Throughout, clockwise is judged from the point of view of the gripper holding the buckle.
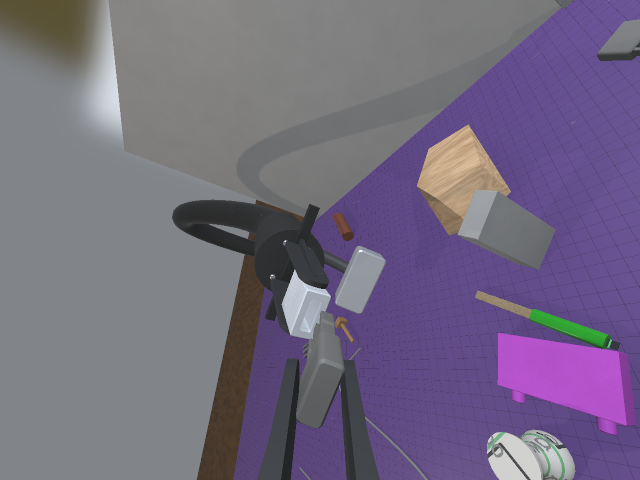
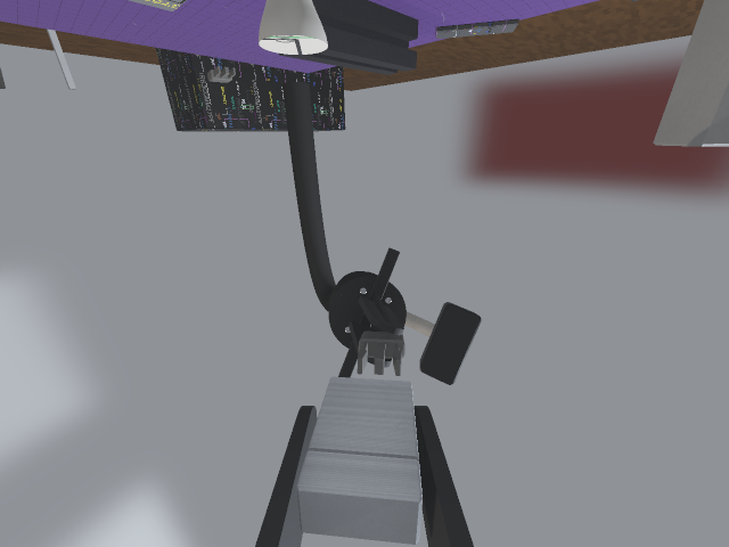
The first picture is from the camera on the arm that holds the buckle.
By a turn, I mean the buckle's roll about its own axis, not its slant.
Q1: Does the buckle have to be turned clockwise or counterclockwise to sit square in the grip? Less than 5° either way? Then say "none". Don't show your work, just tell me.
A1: Counterclockwise
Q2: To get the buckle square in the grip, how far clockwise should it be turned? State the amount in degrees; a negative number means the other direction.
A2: -20
